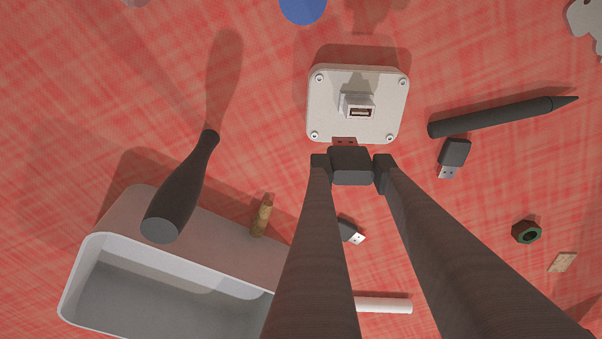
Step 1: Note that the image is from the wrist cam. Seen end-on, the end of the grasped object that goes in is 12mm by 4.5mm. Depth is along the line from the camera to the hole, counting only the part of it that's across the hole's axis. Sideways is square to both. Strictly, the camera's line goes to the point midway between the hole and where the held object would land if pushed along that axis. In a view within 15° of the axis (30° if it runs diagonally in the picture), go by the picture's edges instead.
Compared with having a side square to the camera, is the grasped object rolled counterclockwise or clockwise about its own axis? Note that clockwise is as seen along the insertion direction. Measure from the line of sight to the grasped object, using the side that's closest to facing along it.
Clockwise
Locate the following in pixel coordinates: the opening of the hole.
x=360, y=112
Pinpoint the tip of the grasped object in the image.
x=343, y=140
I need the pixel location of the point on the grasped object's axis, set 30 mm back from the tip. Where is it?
x=352, y=175
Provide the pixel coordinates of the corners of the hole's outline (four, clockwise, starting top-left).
x=350, y=107, x=372, y=108, x=370, y=116, x=349, y=115
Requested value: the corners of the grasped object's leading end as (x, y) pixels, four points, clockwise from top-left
x=331, y=136, x=356, y=136, x=355, y=144, x=330, y=144
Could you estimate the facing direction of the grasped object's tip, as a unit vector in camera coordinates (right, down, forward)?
[0.00, -0.54, 0.84]
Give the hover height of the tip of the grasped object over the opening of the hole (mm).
25 mm
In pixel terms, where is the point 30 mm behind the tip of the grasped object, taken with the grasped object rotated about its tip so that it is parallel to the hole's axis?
x=354, y=174
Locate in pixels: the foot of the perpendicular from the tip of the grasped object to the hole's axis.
x=371, y=131
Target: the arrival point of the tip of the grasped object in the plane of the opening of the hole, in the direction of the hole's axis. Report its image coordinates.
x=336, y=120
